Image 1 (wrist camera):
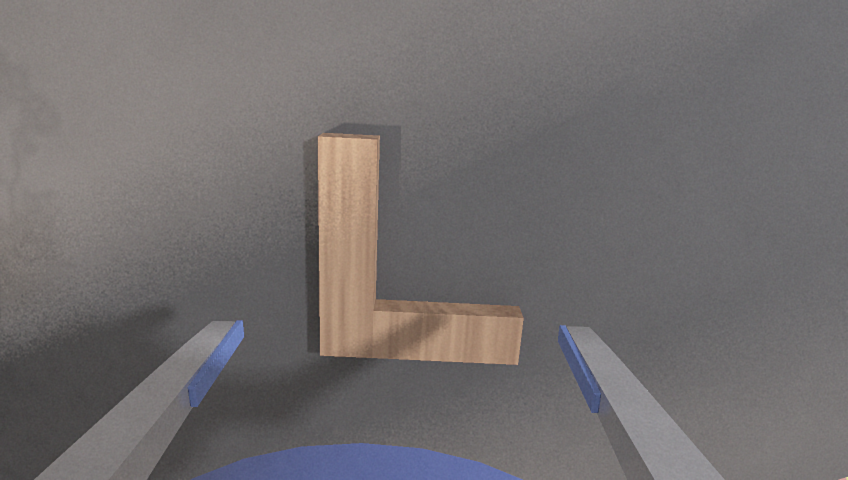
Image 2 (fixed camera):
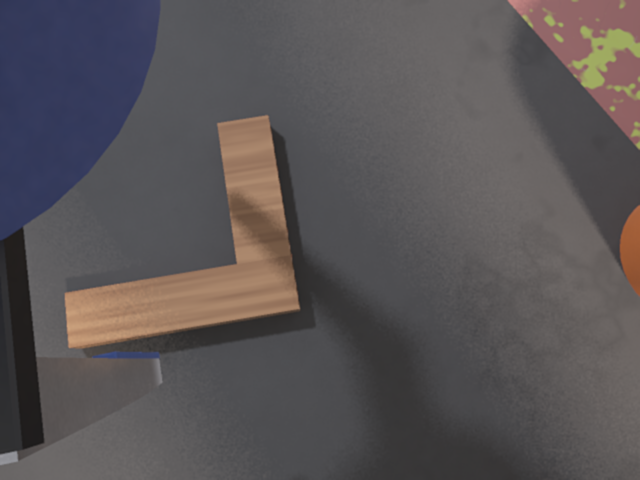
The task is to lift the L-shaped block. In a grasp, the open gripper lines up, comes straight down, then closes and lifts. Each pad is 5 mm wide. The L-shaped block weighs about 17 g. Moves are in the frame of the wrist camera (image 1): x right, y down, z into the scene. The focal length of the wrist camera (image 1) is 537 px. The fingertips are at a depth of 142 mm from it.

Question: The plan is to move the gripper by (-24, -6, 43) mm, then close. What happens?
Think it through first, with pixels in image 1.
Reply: Open fingertips: (216, 289) and (457, 293)
Their height above the table: 21 mm
Way in: clear.
Between the pads: nothing. They close 10 mm short of it.
Answer: The fingers miss it, and close on air.

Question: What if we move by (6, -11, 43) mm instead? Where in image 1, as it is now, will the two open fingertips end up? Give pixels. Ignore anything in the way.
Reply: (301, 275) and (543, 279)

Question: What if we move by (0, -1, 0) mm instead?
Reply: (243, 322) and (558, 327)

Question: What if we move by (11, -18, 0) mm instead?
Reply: (286, 259) and (600, 264)

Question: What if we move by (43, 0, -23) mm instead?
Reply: (402, 345) and (776, 350)

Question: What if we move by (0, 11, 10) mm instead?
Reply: (255, 363) and (549, 367)

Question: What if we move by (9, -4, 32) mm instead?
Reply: (304, 300) and (560, 303)

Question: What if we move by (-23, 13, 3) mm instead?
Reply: (162, 375) and (471, 380)
